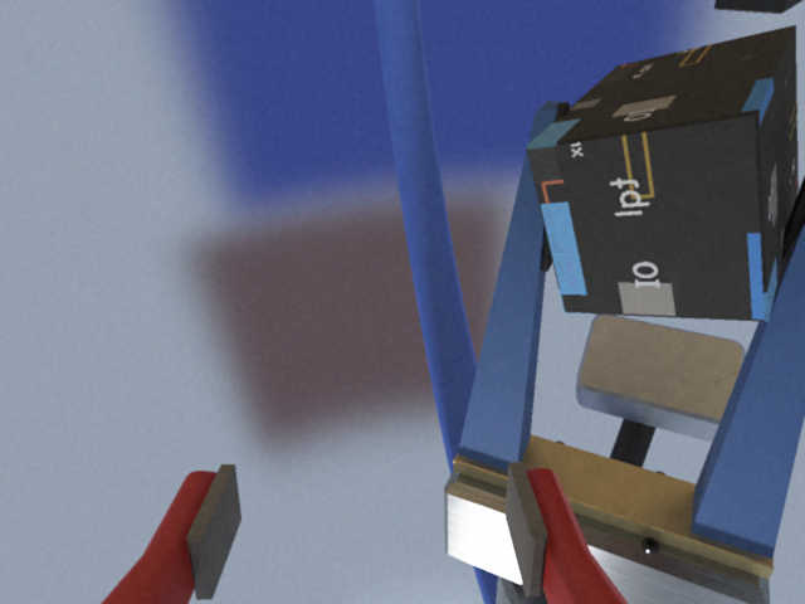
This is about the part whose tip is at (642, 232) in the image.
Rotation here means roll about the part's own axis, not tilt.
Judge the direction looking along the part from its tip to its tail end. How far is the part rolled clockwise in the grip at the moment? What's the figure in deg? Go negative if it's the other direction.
-17
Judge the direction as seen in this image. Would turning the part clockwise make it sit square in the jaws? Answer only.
yes
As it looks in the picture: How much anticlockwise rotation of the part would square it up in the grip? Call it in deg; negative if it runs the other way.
-17
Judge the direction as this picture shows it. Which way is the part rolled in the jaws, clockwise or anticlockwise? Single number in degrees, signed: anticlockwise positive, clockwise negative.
17
